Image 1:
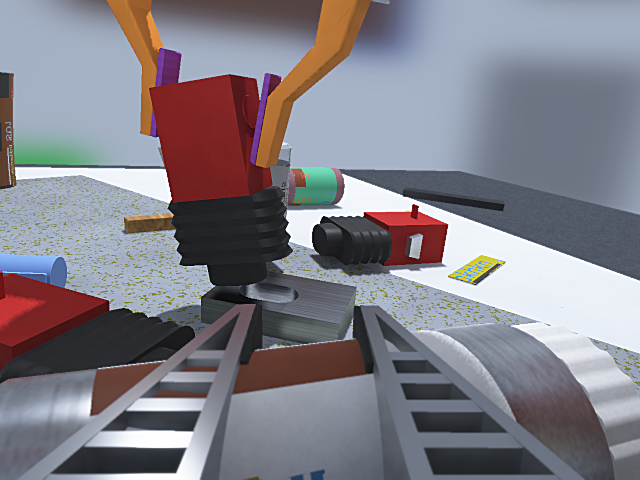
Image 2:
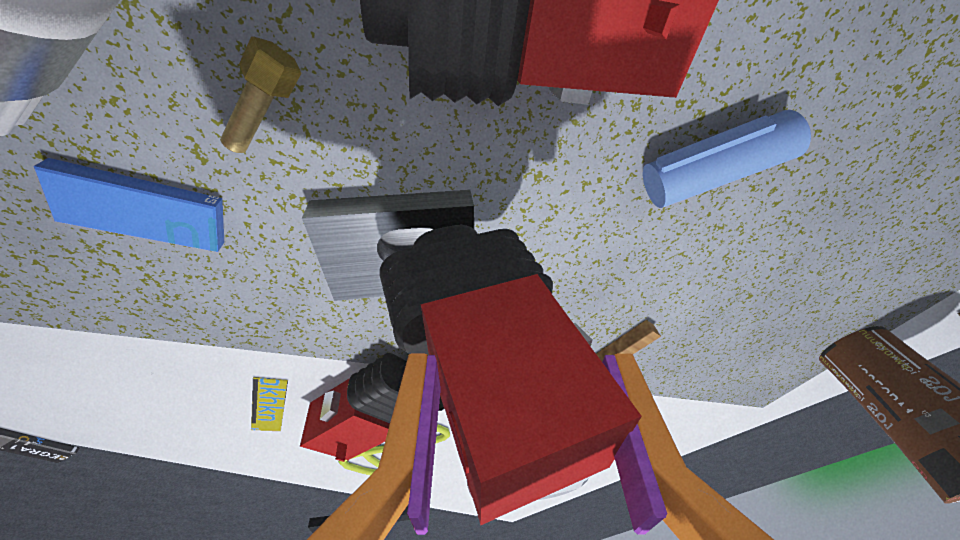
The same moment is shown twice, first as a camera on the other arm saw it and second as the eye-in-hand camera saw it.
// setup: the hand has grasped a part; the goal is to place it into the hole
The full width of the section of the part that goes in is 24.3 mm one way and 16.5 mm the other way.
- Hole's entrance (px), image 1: (269, 292)
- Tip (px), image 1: (239, 279)
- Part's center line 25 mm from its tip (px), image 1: (229, 218)
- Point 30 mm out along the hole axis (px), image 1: (273, 221)
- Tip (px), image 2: (445, 246)
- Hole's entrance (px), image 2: (412, 248)
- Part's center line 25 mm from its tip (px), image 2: (469, 295)
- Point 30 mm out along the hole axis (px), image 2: (412, 311)
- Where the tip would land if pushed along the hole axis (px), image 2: (444, 237)
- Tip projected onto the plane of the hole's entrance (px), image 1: (239, 290)

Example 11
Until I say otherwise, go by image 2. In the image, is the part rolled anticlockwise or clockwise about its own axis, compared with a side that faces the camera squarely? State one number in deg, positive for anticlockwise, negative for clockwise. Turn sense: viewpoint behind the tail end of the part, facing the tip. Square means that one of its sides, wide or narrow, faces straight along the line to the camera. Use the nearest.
-17

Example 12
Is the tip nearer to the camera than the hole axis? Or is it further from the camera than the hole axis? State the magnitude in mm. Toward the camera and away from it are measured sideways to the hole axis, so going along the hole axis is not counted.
4.2 mm nearer

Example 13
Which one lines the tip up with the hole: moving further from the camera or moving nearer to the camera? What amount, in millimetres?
4.2 mm further

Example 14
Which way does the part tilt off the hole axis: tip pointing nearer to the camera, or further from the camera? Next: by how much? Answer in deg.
1 deg further

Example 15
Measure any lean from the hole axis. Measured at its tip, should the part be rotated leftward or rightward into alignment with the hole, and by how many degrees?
Rightward, 13°

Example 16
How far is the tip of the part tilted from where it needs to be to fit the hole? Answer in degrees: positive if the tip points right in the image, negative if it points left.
-13°

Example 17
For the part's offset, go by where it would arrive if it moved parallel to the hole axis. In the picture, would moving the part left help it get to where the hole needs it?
Yes

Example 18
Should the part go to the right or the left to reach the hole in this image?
The left
